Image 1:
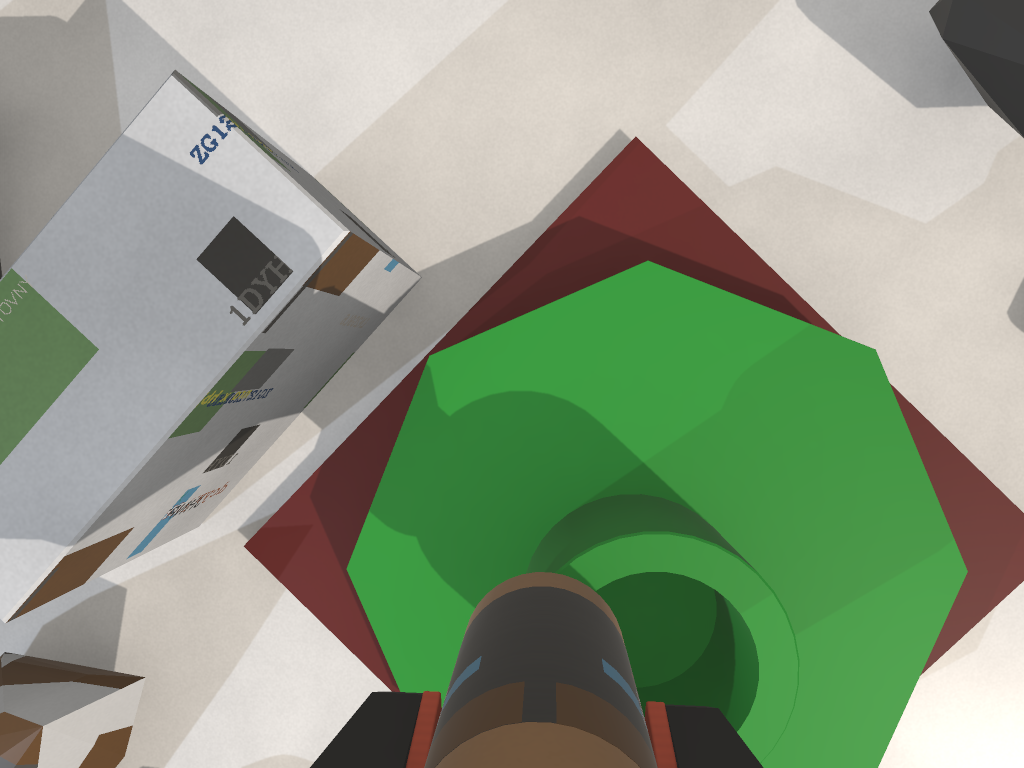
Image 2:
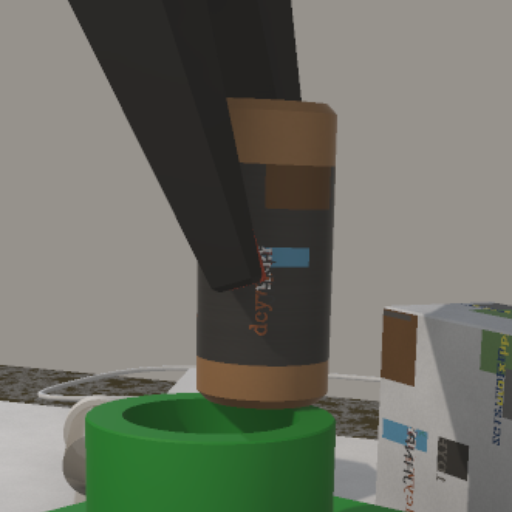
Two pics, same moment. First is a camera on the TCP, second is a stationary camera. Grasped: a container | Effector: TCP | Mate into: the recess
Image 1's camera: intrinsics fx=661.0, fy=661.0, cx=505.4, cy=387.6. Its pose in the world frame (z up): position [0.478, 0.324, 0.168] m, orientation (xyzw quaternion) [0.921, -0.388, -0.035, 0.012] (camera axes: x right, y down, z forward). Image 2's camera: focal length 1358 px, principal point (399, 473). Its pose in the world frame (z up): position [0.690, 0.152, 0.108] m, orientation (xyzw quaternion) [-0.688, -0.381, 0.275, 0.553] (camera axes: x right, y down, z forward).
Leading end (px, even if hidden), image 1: (543, 645)
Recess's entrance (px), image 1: (656, 670)
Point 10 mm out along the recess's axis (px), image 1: (667, 700)
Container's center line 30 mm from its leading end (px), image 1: (541, 746)
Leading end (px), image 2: (261, 398)
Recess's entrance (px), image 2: (212, 415)
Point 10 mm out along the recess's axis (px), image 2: (212, 365)
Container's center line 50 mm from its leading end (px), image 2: (267, 155)
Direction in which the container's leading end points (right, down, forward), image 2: [-0.05, 0.97, 0.23]
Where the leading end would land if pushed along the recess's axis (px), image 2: (261, 399)
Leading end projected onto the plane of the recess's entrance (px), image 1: (543, 645)

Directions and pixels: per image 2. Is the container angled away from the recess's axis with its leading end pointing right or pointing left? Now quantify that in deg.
0 degrees

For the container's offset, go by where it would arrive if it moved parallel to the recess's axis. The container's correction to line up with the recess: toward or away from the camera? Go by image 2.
Toward

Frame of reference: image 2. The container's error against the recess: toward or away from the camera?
Away

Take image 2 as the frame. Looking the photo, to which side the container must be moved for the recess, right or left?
Left

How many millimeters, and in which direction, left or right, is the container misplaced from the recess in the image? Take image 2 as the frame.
10.0 mm, right

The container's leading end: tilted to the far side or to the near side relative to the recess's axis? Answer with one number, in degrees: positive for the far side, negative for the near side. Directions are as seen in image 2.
0
